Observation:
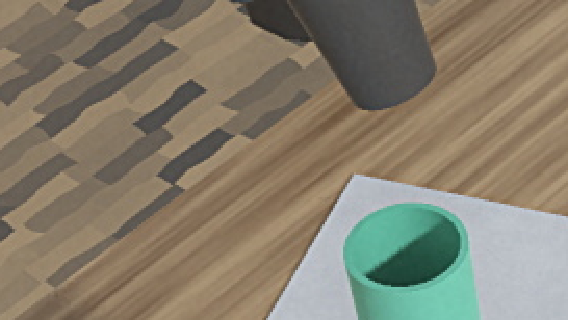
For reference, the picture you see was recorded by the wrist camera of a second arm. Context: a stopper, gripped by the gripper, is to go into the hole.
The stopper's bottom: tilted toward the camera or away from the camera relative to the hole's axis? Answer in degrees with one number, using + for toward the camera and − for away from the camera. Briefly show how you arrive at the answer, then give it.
If it were straight, the stopper would be seen about 51° from end-on
It's seen about 62° from end-on
Its top leans 62 - 51 = 11° away from the camera, so its bottom points toward the camera
=> 11
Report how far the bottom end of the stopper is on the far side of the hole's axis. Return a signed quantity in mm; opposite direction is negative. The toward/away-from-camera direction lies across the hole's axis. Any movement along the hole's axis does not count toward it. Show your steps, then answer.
Bottom at (393, 82), hole at (405, 246)
Gap along the axis ≈ 34.9 mm
Pushed straight in, it lands at (421, 233)
Its miss has a component of 10.2 px away from the camera
Scale that way ≈ 3.88 px/mm
Offset = 10.2 / 3.88 = 2.6 mm
=> 2.6
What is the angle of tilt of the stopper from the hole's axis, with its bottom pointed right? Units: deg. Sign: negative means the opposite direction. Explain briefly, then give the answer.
Bottom at (393, 82)
10 mm back along its center line: (369, 31)
If it were straight, that would be at (384, 33)
The difference has a component of 14.7 px left
At about 6.19 px/mm, that's 14.7 / 6.19 = 2.4 mm
Its top leans asin(2.4 / 10) = 14° that way, so its bottom points right
=> 14
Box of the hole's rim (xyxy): [351, 207, 460, 286]
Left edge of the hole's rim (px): (351, 256)
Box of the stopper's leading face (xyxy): [351, 54, 436, 110]
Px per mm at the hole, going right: 5.5
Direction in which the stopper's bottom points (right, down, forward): [0.32, 0.67, 0.67]
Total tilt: 17 degrees
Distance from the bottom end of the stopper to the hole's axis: 4.2 mm
